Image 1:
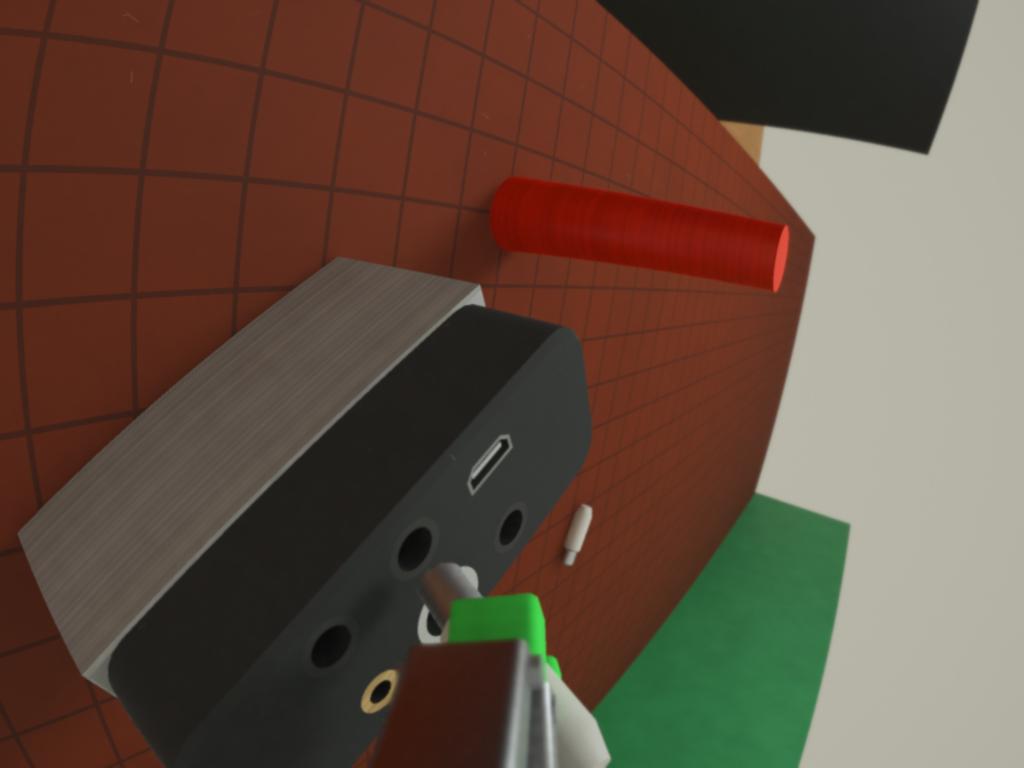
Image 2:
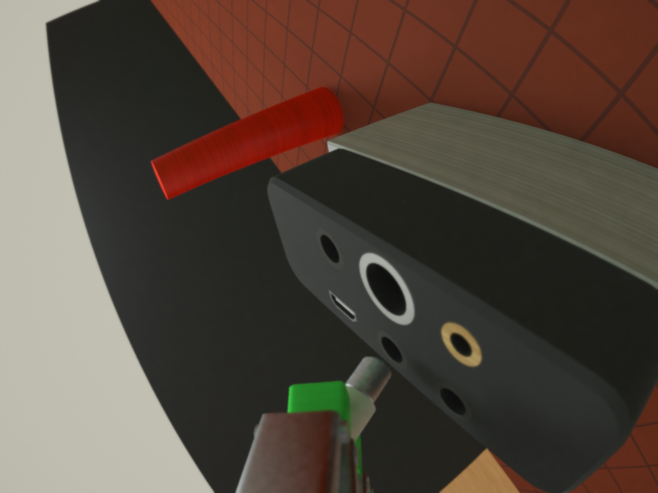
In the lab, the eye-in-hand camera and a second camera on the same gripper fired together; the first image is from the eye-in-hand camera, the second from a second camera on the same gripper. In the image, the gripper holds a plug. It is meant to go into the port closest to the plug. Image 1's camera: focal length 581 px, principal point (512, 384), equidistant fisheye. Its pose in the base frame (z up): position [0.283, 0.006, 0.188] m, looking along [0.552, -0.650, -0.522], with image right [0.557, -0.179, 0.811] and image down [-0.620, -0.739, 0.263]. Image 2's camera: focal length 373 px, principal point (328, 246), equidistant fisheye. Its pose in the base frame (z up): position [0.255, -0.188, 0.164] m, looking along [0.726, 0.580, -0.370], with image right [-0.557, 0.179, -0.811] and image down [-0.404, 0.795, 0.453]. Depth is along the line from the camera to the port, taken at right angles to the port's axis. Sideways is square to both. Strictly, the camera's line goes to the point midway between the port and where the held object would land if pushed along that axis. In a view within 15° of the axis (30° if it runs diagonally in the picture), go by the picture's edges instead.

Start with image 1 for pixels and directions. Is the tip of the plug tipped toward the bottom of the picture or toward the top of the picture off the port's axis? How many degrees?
Up, 20°

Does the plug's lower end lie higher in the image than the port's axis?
No

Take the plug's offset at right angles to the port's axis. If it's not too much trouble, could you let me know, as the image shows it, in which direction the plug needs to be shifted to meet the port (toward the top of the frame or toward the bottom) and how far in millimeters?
Toward the top of the frame, 2.7 mm

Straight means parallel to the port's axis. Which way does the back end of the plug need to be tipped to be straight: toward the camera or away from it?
The back end needs to be tipped away from the camera.

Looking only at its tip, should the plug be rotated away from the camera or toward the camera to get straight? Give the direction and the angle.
Toward the camera, 6°
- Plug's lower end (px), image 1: (435, 576)
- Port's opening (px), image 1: (415, 549)
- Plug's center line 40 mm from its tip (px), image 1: (552, 731)
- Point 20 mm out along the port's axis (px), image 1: (491, 592)
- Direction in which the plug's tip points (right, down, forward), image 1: [-0.55, -0.47, 0.69]
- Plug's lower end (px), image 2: (379, 364)
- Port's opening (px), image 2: (391, 349)
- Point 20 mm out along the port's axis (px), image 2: (341, 385)
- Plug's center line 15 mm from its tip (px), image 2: (353, 401)
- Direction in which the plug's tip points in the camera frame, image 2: [0.55, -0.57, 0.61]
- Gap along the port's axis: 7.1 mm
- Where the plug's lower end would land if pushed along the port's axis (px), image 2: (396, 351)
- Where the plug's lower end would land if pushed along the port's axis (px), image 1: (410, 561)
